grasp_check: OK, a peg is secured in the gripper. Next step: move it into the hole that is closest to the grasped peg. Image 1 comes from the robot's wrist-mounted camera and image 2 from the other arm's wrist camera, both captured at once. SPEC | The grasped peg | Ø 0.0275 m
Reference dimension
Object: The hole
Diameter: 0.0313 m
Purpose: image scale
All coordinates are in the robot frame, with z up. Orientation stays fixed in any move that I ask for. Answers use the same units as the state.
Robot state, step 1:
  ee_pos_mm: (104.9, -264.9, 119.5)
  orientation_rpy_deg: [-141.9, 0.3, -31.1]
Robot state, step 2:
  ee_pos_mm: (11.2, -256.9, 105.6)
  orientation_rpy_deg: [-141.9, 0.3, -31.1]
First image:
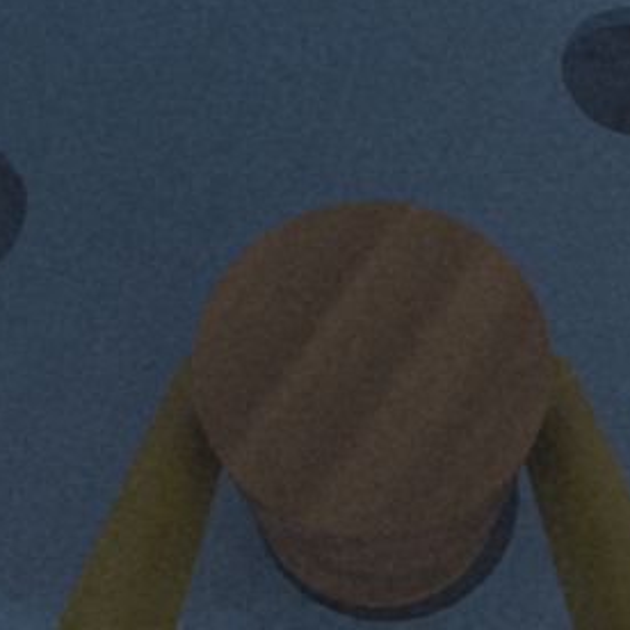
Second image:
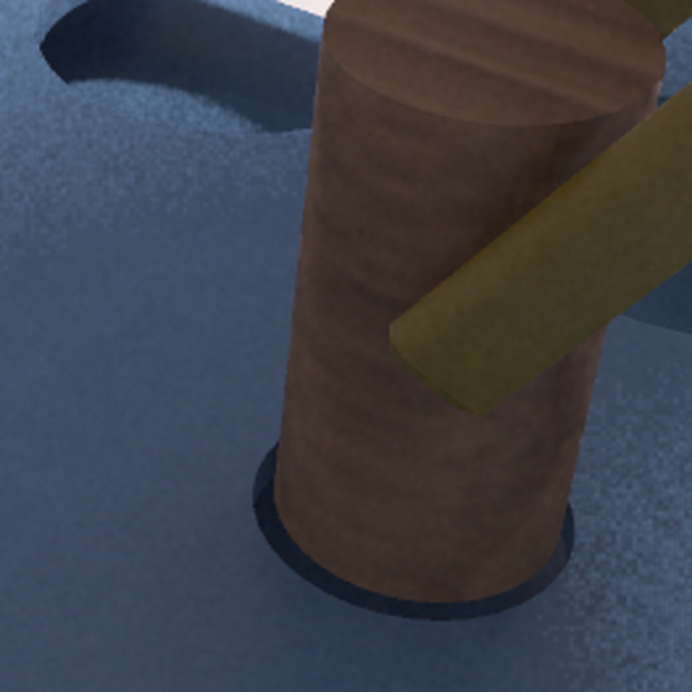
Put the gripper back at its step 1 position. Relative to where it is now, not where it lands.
(93.7, -8.0, 13.9)
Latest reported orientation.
[-141.9, 0.3, -31.1]
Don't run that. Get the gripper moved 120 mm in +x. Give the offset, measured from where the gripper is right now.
(120.0, 0.0, 0.0)
